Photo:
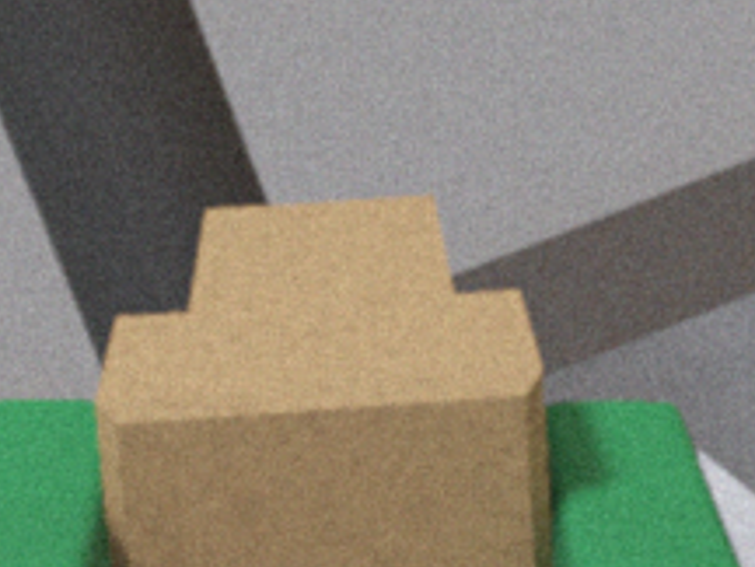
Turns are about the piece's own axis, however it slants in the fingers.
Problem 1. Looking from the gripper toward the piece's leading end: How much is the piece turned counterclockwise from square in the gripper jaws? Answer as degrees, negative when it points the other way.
4
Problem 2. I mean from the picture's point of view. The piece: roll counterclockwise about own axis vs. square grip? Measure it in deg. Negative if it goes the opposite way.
4
